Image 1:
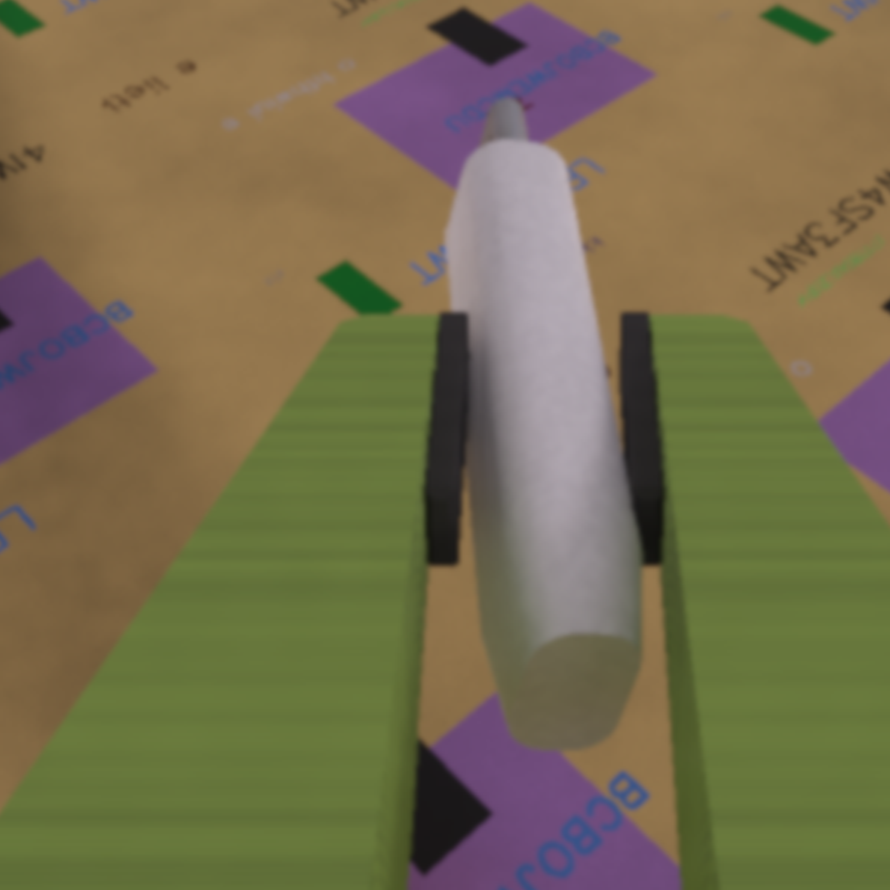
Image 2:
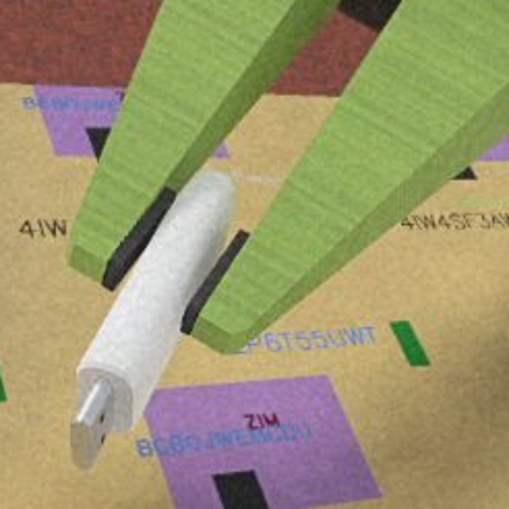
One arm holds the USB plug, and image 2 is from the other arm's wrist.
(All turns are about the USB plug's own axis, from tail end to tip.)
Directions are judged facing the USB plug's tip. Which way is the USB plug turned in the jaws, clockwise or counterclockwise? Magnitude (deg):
counterclockwise, 13.7 degrees

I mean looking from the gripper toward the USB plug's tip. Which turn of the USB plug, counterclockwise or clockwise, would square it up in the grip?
counterclockwise
